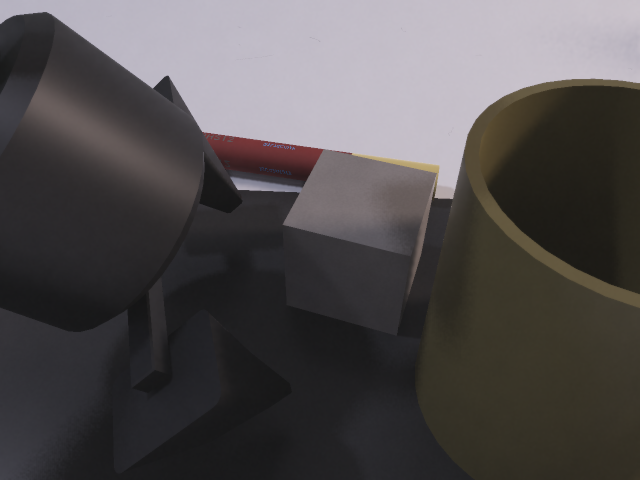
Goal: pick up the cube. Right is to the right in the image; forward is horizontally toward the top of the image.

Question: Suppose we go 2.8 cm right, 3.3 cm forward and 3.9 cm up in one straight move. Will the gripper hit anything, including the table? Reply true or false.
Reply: false
